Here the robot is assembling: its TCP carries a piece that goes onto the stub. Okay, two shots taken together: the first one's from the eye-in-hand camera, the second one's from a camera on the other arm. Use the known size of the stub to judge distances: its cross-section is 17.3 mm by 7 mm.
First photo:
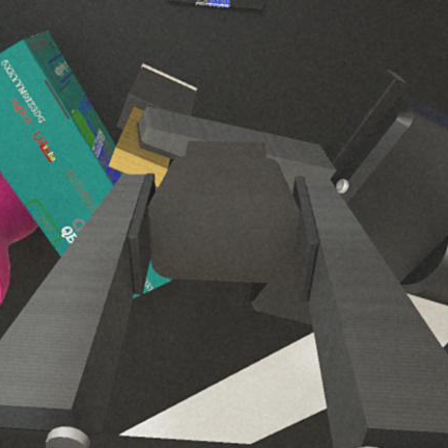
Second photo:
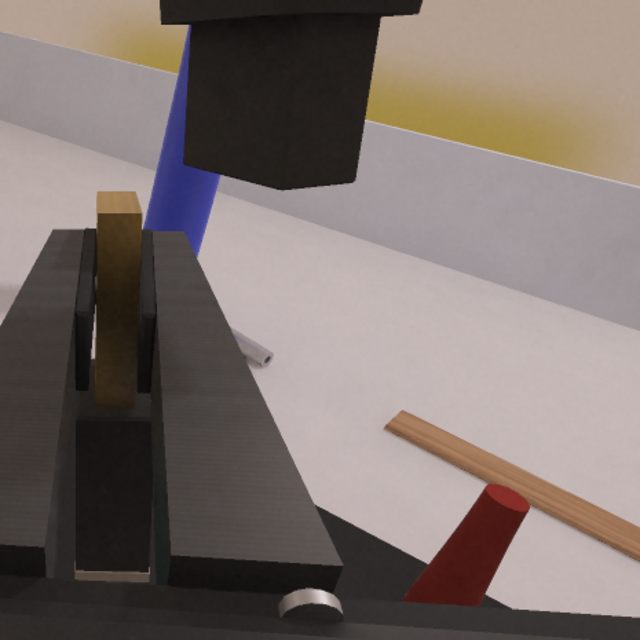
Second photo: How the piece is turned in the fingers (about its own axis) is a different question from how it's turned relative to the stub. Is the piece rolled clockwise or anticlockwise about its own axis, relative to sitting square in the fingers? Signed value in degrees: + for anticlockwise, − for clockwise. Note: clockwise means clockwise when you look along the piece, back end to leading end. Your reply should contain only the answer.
0.0
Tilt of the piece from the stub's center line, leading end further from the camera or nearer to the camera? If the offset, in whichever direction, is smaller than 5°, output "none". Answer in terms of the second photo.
none
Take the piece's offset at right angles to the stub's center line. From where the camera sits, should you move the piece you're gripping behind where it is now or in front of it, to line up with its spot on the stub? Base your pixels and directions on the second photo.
Behind
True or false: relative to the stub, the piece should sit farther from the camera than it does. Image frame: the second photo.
True
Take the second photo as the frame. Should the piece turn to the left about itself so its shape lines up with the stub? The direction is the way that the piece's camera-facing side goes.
Yes
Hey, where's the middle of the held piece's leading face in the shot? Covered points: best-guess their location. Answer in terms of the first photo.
(225, 159)
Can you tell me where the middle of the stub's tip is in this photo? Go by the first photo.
(137, 167)
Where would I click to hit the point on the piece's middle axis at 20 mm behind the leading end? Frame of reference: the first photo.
(223, 194)
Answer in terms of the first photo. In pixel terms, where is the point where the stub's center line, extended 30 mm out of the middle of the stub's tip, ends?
(120, 219)
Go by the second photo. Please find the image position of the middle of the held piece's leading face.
(261, 173)
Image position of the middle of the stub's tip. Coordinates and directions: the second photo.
(117, 201)
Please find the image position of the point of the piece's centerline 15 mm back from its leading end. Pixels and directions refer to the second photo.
(274, 49)
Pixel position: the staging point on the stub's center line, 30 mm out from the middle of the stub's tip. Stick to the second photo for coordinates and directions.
(122, 2)
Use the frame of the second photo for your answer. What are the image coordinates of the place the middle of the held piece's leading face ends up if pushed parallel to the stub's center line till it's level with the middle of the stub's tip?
(255, 234)
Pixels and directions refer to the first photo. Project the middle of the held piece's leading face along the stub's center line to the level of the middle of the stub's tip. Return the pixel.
(225, 147)
